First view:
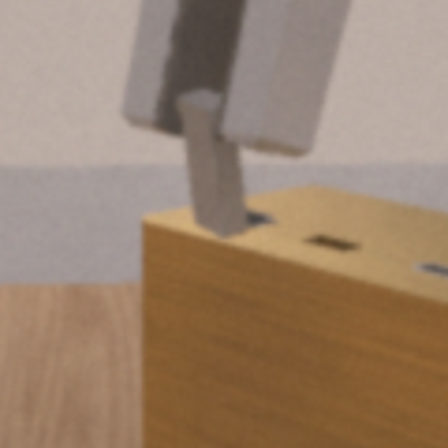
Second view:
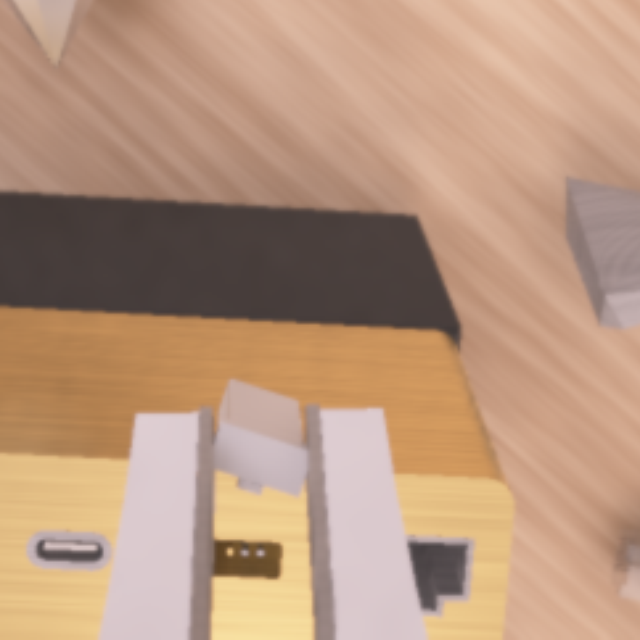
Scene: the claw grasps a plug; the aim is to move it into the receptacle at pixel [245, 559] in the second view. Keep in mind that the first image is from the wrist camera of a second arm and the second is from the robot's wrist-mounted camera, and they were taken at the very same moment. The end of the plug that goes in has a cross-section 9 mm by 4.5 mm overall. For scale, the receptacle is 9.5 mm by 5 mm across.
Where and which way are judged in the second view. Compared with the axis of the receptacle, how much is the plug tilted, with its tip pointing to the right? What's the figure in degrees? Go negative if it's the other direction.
0

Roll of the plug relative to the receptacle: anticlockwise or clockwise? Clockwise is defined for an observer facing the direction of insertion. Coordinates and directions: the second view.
clockwise

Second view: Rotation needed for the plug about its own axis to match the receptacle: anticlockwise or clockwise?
anticlockwise

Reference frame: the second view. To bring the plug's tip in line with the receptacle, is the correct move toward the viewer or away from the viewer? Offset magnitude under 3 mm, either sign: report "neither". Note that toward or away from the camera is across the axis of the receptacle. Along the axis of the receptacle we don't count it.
away

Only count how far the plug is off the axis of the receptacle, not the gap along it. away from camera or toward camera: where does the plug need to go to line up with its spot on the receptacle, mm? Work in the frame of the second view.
away from camera, 23.4 mm

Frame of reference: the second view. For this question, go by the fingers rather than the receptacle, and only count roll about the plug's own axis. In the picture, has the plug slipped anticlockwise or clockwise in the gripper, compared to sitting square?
clockwise

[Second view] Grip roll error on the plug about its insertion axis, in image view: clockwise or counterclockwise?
clockwise

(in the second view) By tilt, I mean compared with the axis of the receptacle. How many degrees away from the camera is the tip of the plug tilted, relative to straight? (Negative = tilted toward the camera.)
10°

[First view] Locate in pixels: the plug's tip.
[221, 228]

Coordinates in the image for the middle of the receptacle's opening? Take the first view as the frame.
[332, 243]

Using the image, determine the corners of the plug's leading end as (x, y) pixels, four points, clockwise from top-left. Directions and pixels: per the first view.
[193, 224], [220, 216], [250, 232], [222, 241]

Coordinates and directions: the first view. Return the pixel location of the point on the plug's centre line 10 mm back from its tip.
[213, 163]

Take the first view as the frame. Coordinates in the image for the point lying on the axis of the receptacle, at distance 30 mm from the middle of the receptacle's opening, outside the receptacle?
[336, 52]

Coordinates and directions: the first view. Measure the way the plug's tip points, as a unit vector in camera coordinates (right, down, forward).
[0.11, 0.95, 0.30]

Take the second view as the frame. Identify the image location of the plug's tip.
[258, 406]

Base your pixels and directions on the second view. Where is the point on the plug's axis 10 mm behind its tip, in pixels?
[259, 432]

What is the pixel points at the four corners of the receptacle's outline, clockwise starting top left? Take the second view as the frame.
[209, 538], [283, 542], [280, 579], [206, 575]

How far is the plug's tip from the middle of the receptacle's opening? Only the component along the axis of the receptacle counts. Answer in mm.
5.9 mm

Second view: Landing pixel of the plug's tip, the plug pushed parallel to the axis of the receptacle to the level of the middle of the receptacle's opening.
[258, 385]

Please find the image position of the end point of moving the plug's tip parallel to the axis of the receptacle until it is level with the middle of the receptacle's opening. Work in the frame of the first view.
[221, 268]
